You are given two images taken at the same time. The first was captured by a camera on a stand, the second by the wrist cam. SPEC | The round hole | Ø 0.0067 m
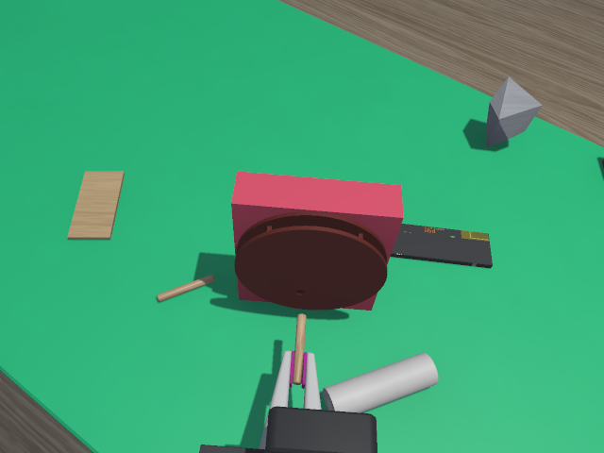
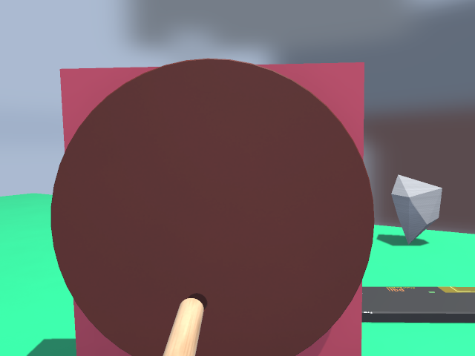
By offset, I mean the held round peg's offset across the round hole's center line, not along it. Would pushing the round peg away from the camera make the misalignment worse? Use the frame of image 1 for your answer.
No

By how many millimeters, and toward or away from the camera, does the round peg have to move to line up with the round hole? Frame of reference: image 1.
10.0 mm away from the camera.

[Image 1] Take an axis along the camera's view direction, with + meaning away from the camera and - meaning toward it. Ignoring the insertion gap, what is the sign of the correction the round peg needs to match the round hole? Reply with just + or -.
+

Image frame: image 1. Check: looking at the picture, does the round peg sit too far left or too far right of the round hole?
Too far right

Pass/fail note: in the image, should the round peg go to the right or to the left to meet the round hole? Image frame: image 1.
To the left

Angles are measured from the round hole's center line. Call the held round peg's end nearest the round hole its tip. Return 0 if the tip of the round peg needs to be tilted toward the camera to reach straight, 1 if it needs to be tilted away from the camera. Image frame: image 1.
1

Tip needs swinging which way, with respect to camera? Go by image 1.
Away from the camera.

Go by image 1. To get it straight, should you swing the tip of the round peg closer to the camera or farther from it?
farther
